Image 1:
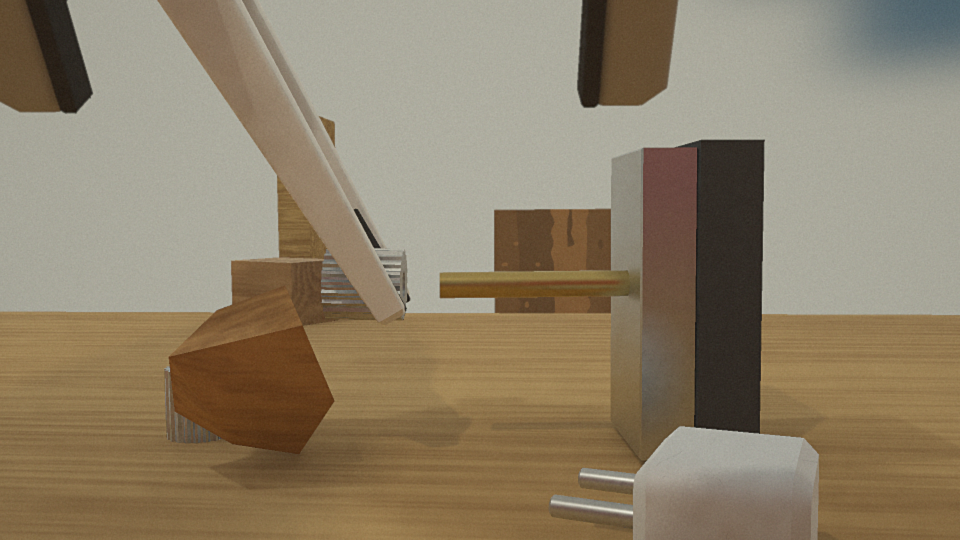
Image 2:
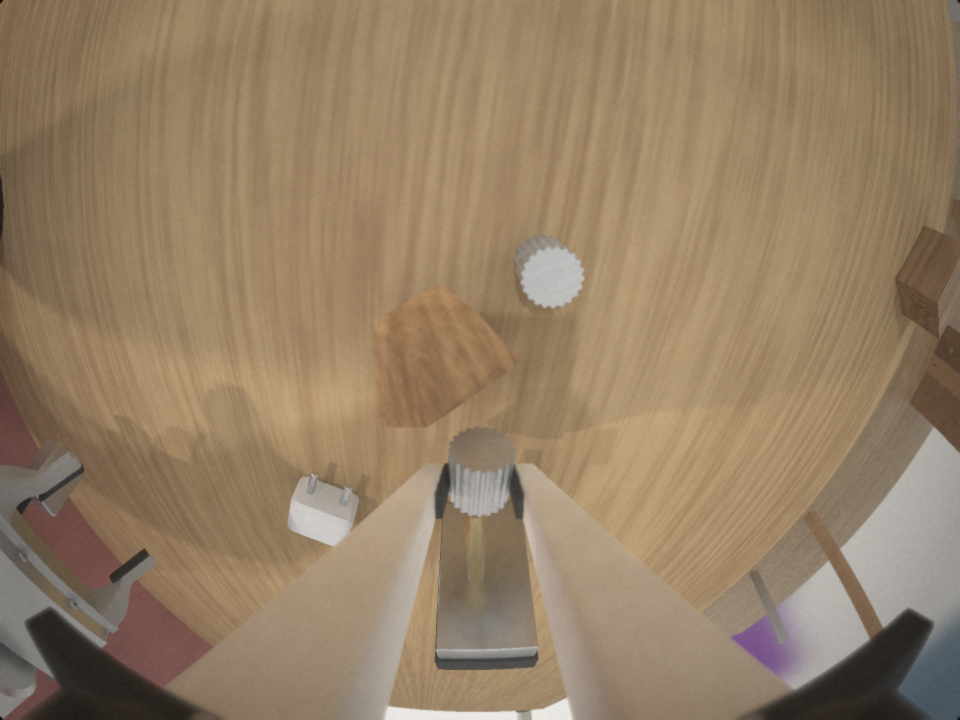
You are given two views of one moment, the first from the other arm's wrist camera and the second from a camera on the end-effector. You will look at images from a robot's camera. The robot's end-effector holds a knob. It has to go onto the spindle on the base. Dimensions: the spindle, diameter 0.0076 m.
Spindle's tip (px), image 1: (439,285)
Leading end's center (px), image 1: (403,284)
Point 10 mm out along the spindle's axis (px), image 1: (404,285)
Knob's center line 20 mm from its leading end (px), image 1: (335,283)
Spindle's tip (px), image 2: (475,510)
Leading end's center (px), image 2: (478,492)
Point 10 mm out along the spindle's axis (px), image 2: (474,493)
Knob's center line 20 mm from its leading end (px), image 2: (481,452)
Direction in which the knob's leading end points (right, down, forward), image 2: [-0.05, 0.86, 0.51]
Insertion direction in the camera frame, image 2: [0.00, 0.87, 0.49]
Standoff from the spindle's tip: 10.4 mm
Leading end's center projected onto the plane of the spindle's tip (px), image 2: (478,510)
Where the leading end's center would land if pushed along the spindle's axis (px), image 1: (439,284)
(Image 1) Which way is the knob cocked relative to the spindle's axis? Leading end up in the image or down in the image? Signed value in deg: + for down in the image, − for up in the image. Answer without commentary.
2
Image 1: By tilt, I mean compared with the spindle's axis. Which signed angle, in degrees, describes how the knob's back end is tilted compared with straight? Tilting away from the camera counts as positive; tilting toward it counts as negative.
+3°
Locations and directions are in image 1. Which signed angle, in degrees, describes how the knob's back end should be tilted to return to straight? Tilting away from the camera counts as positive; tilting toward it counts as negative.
-3°
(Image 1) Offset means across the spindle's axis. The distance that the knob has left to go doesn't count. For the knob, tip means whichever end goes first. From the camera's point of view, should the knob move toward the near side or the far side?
Toward the near side.
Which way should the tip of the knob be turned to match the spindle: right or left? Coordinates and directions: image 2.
Right
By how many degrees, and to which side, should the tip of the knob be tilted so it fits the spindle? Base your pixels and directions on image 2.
3° to the right
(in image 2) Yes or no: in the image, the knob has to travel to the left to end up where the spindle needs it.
Yes
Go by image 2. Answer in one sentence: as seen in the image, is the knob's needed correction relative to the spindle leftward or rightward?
Its needed correction is leftward.
